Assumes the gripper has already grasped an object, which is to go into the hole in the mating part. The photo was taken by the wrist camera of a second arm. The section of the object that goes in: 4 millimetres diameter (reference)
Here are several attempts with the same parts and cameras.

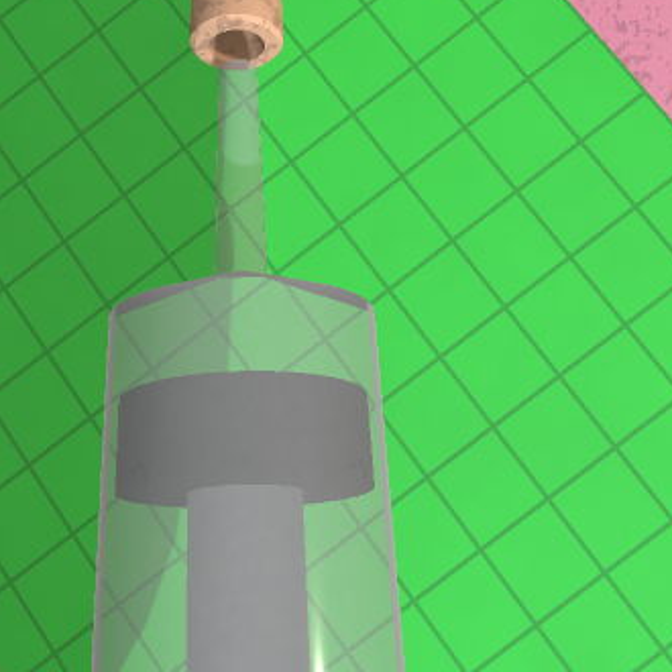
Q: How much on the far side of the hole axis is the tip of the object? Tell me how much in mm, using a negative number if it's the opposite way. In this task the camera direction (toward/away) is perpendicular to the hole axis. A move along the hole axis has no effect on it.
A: 0

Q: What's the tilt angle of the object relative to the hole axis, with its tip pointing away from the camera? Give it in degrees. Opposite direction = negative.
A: -5

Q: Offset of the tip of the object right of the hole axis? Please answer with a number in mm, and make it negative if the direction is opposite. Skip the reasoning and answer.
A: 0

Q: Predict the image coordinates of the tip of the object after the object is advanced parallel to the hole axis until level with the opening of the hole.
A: (237, 46)

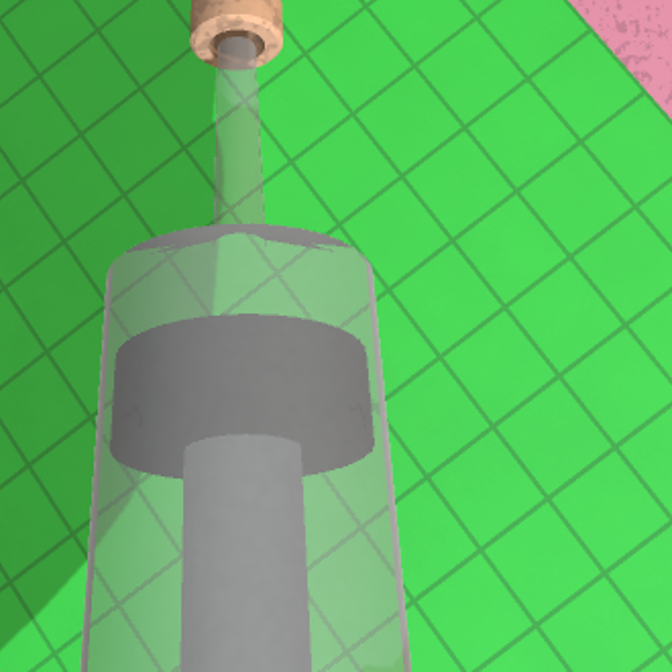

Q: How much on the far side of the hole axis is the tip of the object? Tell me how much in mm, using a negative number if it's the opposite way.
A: 0

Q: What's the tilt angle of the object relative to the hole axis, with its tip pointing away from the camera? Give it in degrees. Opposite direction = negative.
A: 0

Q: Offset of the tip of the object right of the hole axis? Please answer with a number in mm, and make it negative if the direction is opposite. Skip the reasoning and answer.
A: 0

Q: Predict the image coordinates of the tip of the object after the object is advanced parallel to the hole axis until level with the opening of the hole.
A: (236, 46)

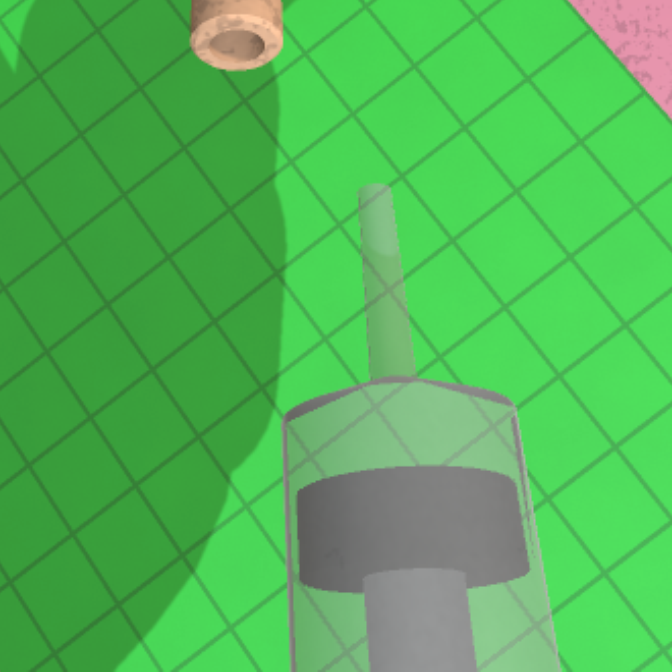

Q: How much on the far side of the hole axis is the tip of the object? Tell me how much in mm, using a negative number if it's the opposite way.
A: 17

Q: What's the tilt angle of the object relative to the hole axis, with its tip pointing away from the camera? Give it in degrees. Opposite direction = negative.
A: 0

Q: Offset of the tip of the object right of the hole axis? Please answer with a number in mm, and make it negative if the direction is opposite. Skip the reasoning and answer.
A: 12

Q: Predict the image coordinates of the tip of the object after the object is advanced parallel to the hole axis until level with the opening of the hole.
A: (369, 140)

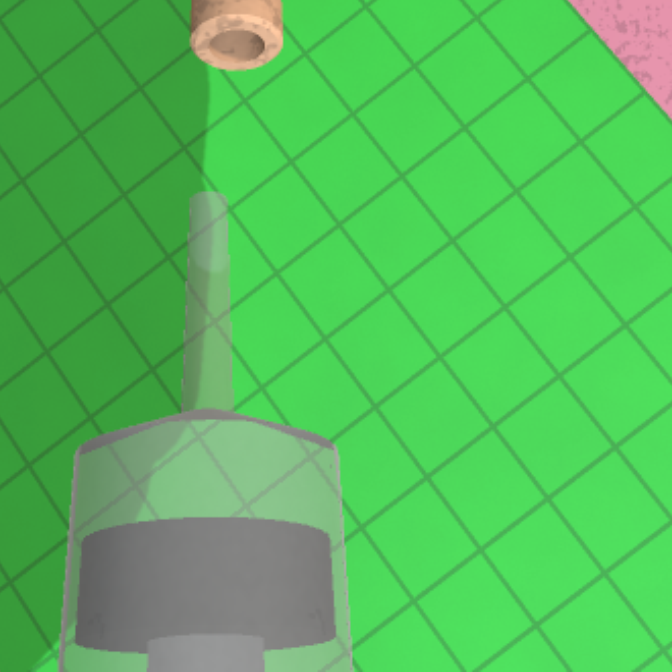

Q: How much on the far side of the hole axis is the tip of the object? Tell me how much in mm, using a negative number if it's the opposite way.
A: 8

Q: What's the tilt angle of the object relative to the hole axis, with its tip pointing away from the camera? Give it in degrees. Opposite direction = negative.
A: 0

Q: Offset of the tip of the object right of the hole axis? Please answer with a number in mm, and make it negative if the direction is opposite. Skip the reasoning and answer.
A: -2

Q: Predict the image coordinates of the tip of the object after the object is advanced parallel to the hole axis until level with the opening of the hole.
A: (209, 100)

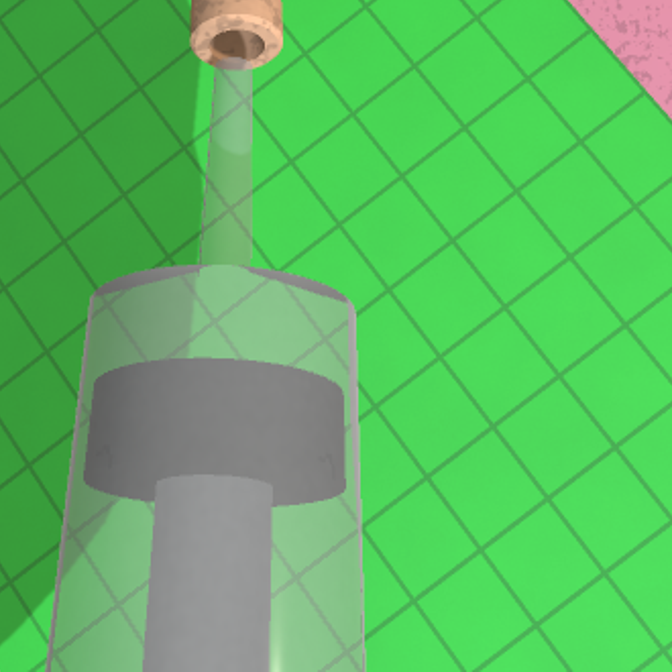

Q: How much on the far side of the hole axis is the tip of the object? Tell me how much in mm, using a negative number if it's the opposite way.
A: 0

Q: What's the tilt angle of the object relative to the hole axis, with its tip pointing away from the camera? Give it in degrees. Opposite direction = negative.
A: -3

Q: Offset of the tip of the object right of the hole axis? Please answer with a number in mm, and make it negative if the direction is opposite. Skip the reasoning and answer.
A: 0

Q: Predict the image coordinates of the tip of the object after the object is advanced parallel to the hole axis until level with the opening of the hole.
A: (233, 48)

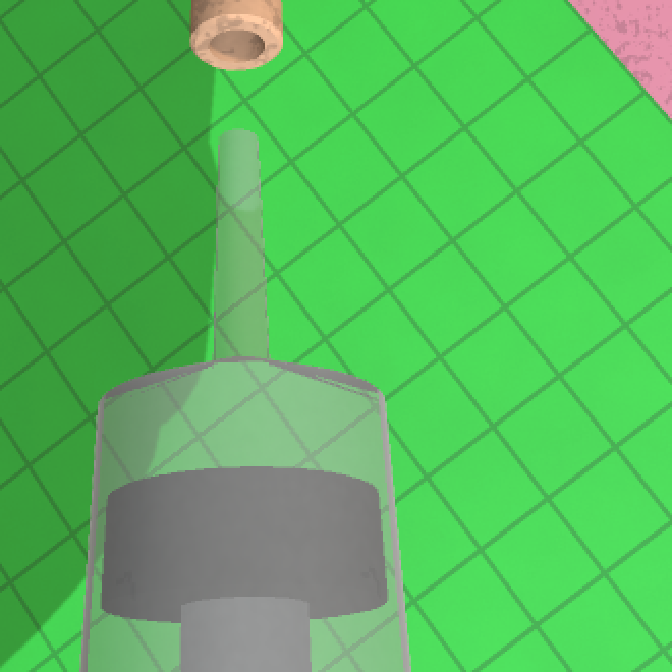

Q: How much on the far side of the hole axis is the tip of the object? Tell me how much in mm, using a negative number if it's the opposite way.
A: 0

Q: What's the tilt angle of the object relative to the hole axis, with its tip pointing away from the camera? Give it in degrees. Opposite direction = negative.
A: 0

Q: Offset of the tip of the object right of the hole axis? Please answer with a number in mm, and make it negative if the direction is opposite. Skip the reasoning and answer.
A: 0

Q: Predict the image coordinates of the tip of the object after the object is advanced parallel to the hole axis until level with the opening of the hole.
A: (236, 46)

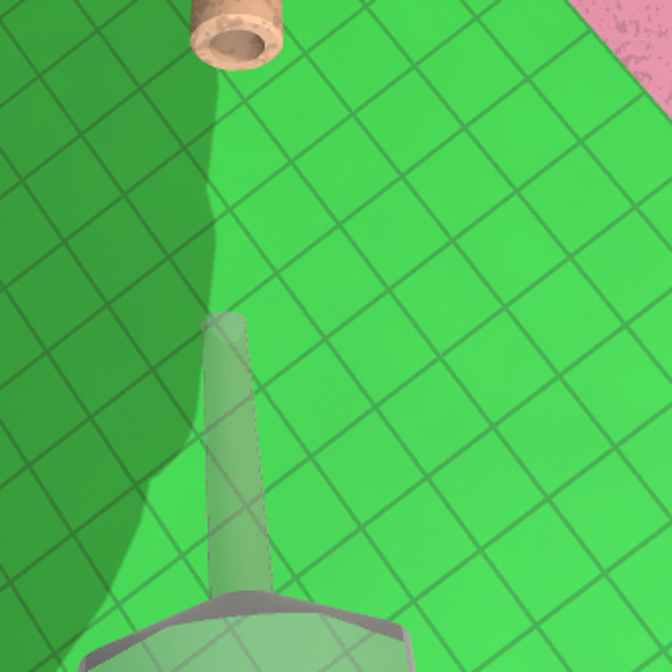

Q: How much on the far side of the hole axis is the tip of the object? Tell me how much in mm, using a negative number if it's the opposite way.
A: 1

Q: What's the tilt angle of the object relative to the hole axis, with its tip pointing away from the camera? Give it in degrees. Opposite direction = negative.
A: 6

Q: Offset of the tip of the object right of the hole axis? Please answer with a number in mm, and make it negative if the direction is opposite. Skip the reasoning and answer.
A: -1

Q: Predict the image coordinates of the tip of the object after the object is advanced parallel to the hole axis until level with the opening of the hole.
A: (222, 54)

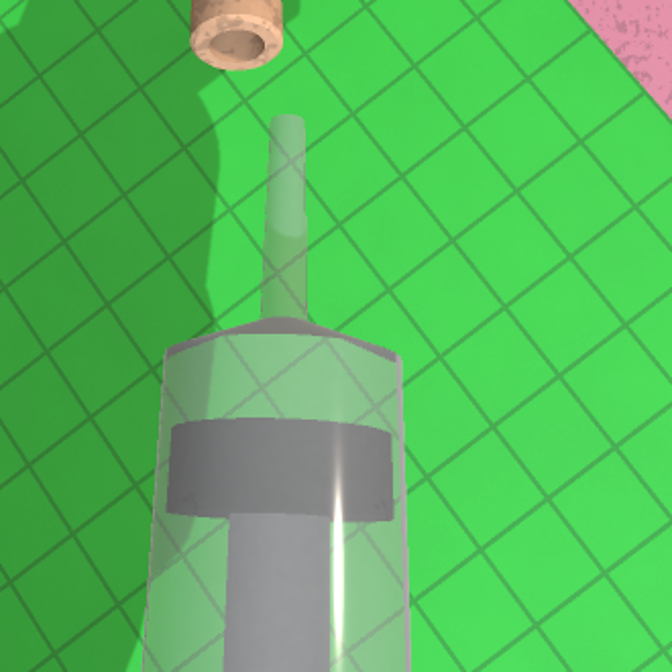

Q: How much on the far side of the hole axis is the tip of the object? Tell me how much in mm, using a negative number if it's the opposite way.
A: 9

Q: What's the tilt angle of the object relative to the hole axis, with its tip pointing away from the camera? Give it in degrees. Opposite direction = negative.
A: -8

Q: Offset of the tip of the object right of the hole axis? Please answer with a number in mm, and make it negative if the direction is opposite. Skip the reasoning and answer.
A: 4

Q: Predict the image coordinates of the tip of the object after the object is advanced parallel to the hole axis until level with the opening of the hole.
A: (286, 103)
